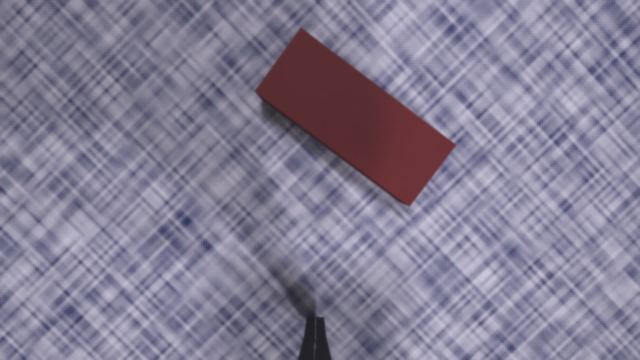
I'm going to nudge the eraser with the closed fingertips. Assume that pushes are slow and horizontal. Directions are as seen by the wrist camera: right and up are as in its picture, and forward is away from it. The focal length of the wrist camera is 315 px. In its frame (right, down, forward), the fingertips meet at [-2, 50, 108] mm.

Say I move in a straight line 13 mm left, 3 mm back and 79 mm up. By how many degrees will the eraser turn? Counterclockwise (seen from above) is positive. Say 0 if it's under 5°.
-13
